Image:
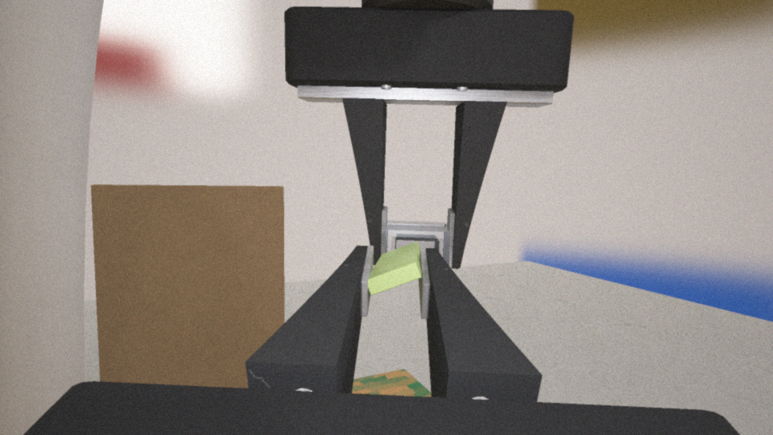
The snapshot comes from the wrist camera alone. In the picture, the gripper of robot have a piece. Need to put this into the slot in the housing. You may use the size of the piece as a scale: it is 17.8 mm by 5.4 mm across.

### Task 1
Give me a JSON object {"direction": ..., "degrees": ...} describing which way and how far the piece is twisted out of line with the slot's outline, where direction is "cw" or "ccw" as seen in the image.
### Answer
{"direction": "ccw", "degrees": 23}
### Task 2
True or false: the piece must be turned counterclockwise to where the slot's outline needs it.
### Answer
False
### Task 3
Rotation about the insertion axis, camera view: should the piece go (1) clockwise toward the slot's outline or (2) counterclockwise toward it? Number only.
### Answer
1
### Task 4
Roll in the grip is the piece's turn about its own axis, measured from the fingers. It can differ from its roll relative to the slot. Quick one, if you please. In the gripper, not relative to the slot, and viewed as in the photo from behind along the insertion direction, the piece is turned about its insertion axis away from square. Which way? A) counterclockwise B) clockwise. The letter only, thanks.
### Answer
A
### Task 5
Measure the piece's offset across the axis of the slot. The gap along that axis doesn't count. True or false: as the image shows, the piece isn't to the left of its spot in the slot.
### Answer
False
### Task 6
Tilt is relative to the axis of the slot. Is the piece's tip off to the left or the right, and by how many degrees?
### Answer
The right, 2°
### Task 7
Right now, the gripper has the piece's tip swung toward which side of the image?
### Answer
Right
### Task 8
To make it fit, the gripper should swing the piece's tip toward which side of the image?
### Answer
Left
